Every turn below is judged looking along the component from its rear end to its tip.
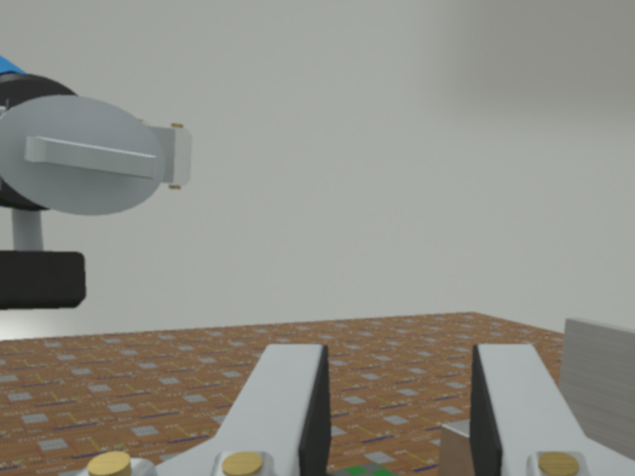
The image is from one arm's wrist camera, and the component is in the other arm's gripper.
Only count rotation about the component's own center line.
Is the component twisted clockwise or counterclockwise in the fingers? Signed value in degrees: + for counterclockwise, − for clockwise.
4.4
